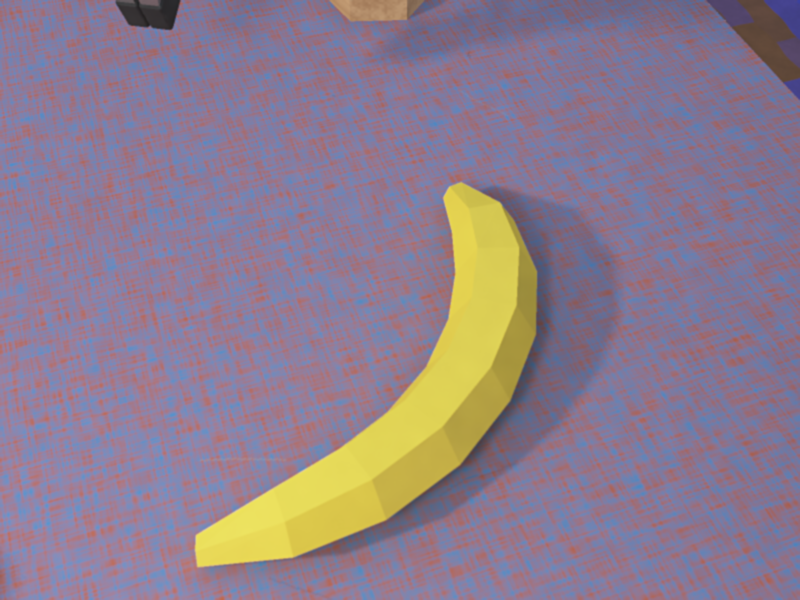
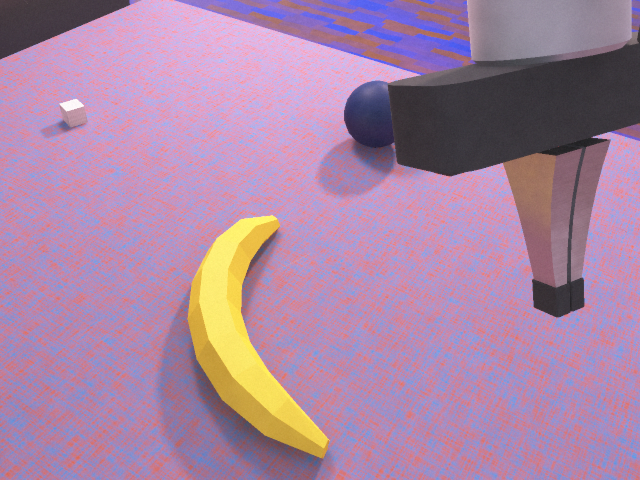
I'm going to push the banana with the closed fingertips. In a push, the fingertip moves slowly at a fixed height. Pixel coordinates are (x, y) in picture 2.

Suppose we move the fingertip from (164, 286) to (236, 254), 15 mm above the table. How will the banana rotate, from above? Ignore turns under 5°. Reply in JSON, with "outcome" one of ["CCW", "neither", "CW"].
{"outcome": "CW"}
